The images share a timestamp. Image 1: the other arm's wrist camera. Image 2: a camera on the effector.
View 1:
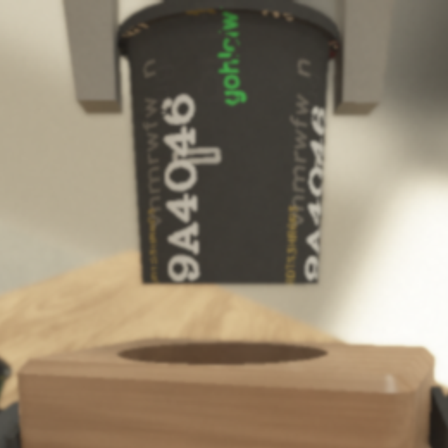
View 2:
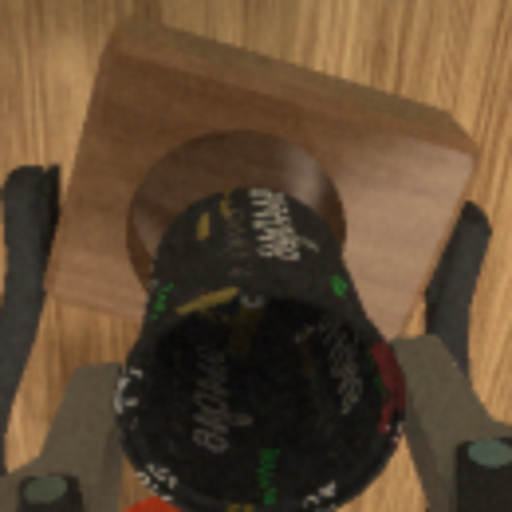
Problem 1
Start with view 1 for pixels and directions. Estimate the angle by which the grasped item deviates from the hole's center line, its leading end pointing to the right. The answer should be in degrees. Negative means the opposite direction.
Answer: 0
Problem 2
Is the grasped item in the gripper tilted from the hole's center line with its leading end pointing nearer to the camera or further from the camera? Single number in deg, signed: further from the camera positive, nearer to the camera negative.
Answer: 0
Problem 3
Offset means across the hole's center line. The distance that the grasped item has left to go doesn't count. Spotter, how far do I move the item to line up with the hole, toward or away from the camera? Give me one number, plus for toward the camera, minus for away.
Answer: -2.0 mm
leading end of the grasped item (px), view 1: (230, 284)
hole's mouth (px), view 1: (222, 352)
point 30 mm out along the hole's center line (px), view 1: (221, 184)
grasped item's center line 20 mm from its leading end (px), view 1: (229, 168)
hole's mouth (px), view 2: (235, 236)
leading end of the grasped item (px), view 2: (247, 277)
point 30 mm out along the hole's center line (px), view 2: (241, 316)
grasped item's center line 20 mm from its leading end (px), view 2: (252, 336)
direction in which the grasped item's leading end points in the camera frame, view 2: [0.01, -0.43, 0.90]
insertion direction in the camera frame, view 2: [0.01, -0.43, 0.90]
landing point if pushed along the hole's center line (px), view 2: (244, 246)
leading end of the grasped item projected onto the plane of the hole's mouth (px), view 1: (230, 353)
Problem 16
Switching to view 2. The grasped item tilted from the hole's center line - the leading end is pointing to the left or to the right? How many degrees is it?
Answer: 0 degrees
